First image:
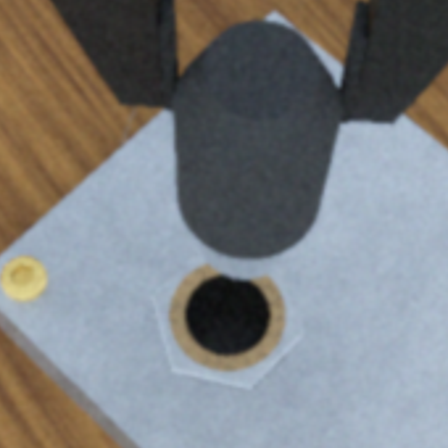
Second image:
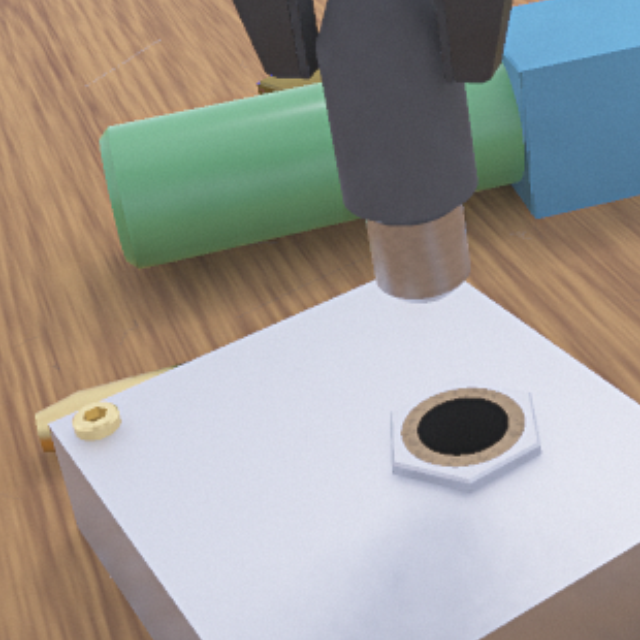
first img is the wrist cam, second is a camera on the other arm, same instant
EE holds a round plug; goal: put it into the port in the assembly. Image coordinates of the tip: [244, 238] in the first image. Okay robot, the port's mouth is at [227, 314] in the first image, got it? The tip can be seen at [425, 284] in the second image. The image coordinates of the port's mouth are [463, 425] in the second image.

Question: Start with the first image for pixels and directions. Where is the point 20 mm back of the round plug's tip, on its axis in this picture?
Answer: [251, 169]

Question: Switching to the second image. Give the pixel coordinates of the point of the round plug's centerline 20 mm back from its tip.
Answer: [403, 144]

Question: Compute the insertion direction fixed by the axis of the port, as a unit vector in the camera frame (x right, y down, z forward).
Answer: [0.10, 0.89, 0.44]

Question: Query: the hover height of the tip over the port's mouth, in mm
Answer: 23.8

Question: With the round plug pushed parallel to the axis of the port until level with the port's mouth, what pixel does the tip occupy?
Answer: [446, 435]

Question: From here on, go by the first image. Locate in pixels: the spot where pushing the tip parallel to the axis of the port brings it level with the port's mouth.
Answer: [240, 300]

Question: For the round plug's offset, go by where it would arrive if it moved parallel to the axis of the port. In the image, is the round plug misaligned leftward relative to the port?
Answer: No

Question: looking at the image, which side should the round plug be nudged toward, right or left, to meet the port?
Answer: left

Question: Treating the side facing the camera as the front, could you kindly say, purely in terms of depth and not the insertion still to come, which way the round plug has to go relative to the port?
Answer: Toward the front

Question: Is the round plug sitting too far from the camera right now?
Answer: Yes

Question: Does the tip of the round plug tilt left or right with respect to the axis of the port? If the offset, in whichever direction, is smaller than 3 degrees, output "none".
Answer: none

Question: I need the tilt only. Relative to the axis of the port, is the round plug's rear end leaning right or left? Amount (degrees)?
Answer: 1 degree right
